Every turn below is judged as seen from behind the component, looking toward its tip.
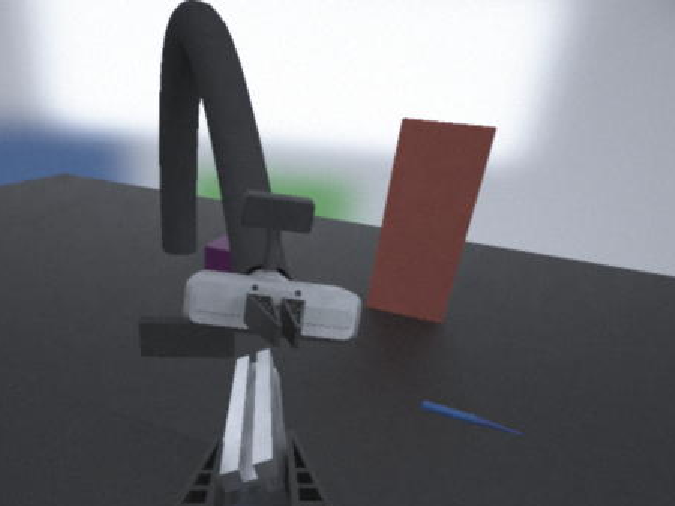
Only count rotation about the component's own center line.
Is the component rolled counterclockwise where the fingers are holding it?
Yes
